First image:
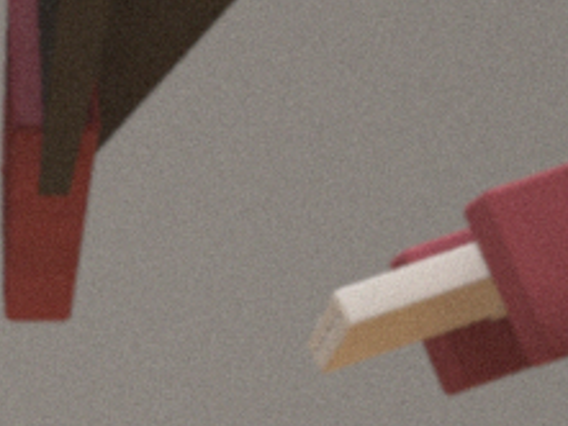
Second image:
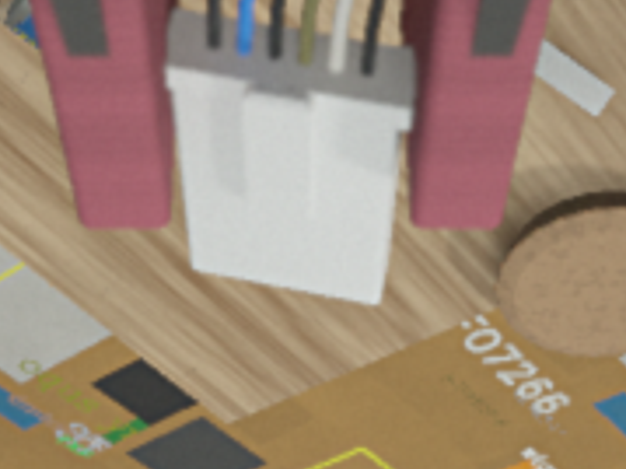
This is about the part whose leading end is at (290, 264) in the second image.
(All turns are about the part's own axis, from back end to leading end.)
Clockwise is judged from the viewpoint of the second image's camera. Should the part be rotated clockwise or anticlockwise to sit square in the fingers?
Anticlockwise
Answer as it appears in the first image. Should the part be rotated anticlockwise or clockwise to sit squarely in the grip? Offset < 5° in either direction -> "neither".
Clockwise
